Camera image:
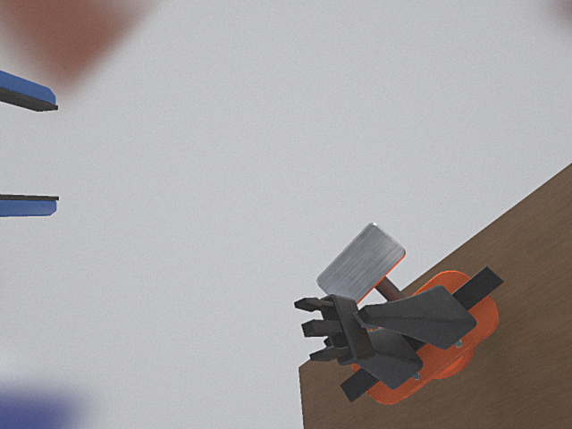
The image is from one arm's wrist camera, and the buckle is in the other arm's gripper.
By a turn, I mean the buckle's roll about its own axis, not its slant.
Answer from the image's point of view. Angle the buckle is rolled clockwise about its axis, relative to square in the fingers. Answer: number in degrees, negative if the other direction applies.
17.6

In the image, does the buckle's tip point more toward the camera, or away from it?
toward

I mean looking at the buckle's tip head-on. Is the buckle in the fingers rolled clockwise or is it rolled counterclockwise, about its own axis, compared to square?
clockwise
